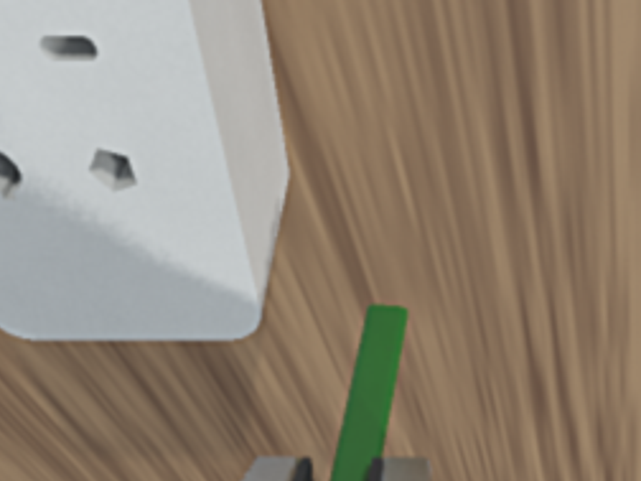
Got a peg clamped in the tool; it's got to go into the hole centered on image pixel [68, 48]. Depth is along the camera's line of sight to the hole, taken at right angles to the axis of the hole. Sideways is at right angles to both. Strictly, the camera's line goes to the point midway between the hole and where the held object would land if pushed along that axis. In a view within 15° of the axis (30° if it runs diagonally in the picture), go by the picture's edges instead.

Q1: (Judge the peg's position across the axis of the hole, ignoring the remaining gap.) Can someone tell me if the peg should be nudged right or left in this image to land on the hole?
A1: It should be nudged left.
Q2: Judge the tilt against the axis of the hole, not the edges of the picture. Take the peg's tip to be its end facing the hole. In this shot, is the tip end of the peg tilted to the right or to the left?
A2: It's tilted to the right.
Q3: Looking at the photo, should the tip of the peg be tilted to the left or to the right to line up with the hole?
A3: To the left.
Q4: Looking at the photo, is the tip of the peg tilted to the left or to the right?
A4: To the right.
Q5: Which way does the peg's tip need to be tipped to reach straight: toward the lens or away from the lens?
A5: Away from the lens, by 10°.
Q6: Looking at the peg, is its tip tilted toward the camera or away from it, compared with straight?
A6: toward
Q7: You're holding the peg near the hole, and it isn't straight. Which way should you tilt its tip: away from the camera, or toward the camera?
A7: away
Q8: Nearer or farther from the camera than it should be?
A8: farther
